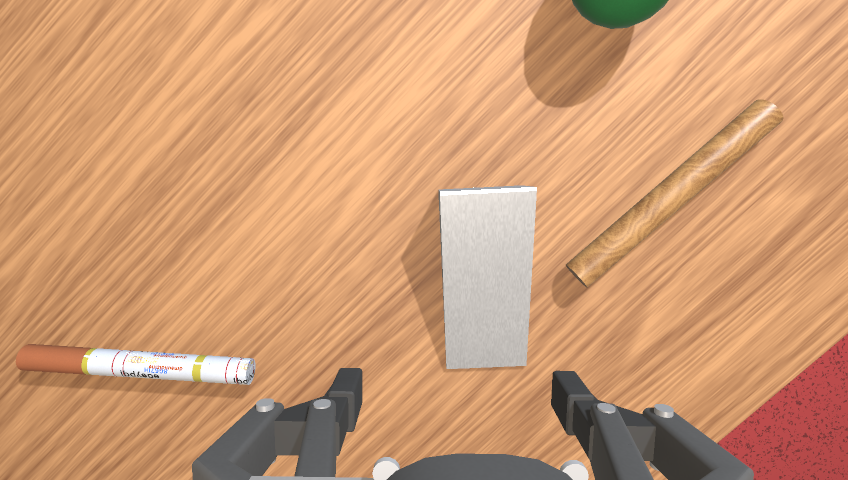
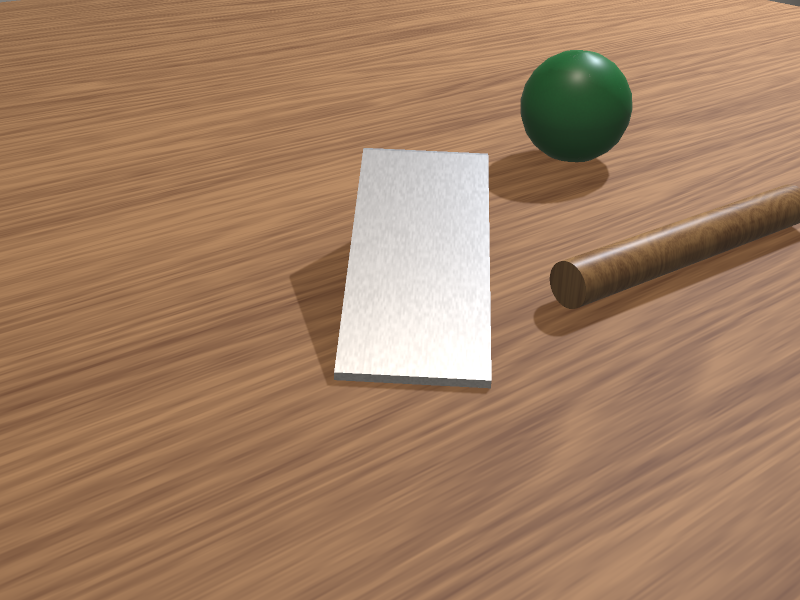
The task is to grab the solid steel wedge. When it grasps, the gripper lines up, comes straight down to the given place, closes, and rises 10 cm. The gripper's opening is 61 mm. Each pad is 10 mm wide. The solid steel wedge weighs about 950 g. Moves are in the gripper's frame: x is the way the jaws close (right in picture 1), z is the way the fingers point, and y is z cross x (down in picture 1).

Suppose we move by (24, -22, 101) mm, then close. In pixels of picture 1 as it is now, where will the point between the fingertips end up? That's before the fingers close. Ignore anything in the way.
(491, 262)

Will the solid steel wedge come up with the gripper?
No

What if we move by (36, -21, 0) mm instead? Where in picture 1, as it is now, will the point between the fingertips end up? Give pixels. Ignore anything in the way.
(571, 327)

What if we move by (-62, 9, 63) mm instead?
(313, 342)

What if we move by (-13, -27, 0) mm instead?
(418, 304)

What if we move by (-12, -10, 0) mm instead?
(421, 358)

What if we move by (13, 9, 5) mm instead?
(494, 404)

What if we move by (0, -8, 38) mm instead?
(451, 325)

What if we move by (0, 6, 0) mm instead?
(456, 406)

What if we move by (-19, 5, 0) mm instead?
(399, 400)
